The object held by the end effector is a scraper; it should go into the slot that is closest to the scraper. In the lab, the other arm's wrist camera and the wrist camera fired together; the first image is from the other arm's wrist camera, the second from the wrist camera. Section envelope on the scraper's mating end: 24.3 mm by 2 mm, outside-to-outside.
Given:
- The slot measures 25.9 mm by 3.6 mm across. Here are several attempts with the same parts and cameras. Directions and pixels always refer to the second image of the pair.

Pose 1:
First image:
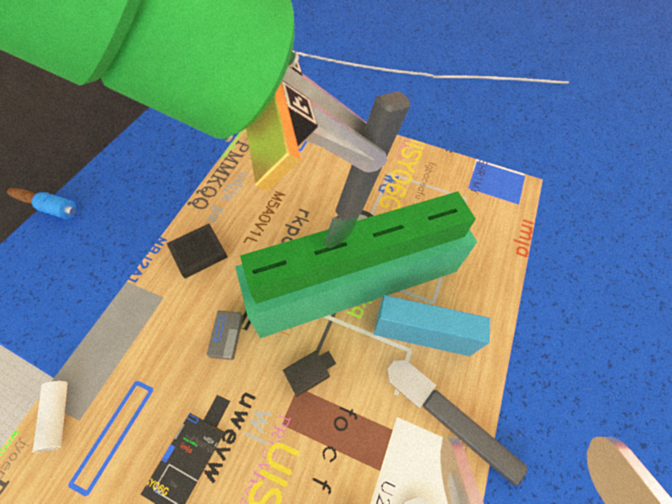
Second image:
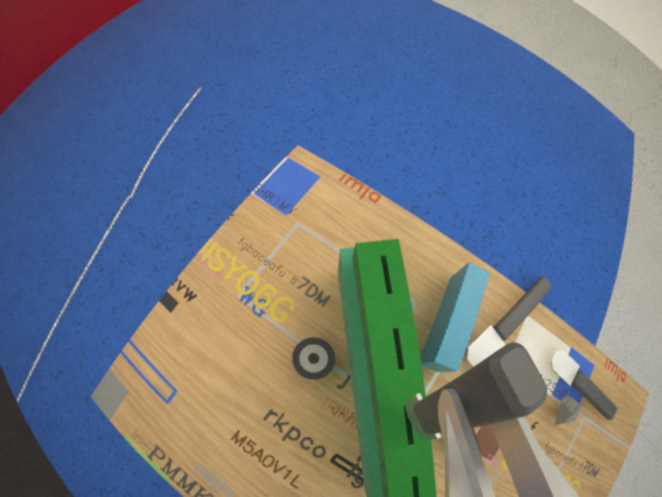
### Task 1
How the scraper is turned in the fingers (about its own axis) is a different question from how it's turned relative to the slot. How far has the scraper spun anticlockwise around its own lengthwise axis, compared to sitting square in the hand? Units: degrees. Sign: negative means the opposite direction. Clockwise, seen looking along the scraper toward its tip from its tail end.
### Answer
21

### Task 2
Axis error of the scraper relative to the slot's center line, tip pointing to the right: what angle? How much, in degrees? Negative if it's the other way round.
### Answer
2

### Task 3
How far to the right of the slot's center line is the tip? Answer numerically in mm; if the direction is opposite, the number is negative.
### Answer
0.5

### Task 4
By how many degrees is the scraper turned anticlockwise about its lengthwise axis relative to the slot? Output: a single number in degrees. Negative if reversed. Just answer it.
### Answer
15

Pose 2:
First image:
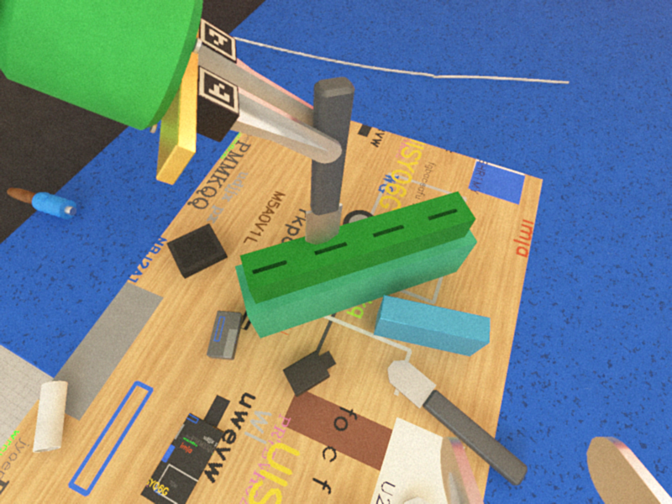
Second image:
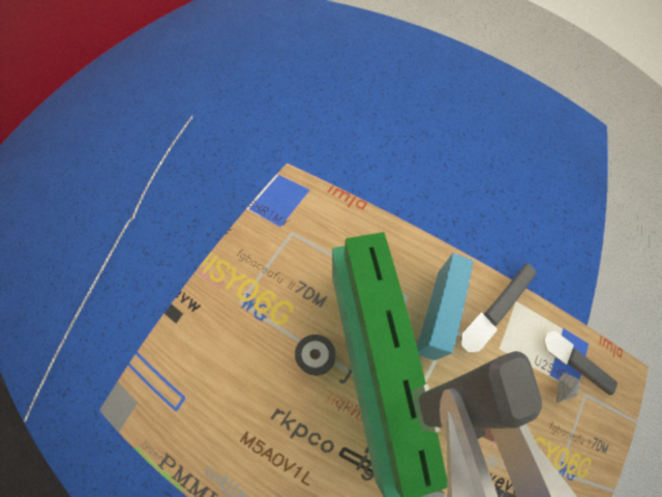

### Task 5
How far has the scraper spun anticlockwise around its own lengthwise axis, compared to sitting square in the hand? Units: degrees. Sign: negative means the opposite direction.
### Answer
11

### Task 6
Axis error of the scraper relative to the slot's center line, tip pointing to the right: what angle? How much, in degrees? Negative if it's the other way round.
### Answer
4

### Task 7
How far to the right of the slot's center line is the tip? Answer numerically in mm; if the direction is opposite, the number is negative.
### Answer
0.9

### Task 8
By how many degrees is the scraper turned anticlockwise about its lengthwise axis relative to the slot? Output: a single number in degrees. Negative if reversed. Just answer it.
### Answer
0
